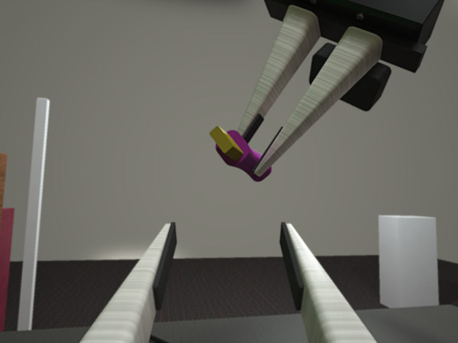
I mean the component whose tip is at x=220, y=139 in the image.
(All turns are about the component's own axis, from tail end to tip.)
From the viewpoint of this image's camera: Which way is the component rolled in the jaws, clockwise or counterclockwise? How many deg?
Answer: clockwise, 16°
